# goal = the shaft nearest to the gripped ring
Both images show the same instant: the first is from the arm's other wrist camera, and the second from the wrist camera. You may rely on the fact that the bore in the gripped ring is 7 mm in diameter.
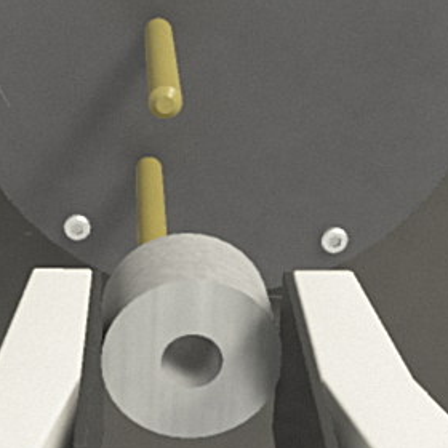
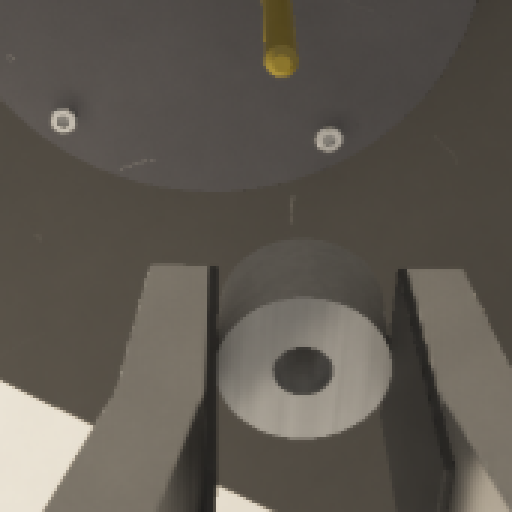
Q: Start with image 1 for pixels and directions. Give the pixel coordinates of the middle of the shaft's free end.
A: (165, 104)

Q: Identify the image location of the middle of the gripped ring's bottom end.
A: (184, 308)

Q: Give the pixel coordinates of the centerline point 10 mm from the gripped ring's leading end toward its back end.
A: (189, 348)

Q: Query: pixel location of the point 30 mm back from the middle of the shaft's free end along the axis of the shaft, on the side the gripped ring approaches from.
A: (170, 159)

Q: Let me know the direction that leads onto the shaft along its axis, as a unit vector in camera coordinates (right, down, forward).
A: [0.02, -0.44, 0.90]

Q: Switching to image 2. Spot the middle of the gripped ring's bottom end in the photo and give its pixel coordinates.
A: (301, 307)

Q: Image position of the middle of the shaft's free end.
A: (282, 63)

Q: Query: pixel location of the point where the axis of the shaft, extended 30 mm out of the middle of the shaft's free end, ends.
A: (287, 132)

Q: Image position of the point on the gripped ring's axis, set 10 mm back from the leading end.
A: (303, 356)

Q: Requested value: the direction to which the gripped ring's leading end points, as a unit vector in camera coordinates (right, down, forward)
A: [0.04, -0.56, 0.83]

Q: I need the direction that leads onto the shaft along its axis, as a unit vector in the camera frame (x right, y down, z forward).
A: [0.02, -0.55, 0.84]

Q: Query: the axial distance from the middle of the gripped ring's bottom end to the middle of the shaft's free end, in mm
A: 82.0 mm

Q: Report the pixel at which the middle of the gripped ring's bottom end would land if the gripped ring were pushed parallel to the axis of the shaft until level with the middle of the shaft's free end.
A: (283, 60)

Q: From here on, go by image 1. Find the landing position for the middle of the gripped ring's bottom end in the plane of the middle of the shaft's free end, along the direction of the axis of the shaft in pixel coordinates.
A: (164, 108)

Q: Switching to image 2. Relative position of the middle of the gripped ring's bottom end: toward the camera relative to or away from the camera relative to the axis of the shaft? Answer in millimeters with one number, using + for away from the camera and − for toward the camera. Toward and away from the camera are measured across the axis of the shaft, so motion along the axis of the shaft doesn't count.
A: -0.6

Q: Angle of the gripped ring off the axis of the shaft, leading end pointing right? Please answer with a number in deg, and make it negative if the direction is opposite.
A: 1

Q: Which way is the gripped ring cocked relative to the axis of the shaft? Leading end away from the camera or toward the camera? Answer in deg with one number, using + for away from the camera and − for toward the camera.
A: 0

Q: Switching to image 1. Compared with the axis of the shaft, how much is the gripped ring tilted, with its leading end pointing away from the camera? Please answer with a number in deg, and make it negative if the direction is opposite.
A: 0
